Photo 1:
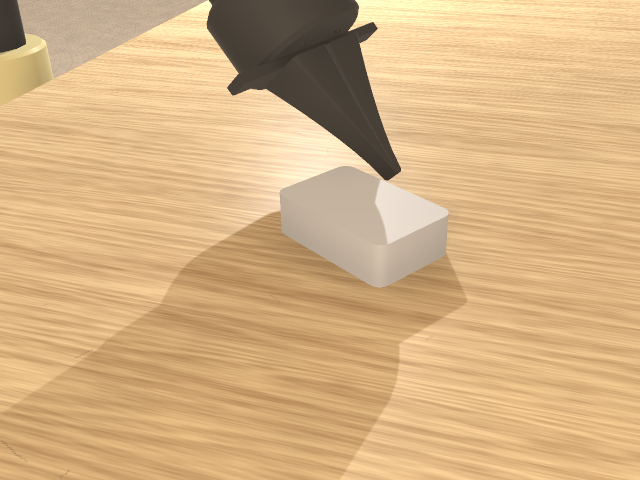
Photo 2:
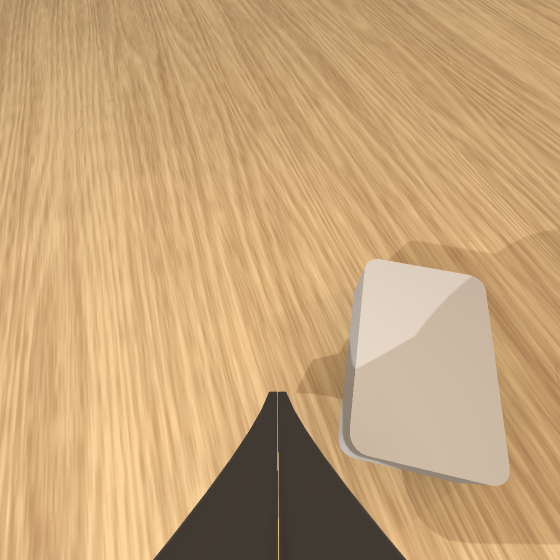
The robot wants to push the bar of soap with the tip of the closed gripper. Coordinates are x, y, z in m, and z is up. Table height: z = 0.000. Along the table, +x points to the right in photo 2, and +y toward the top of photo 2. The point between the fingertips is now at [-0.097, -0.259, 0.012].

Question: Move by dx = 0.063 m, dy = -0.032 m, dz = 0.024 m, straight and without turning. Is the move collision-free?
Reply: No
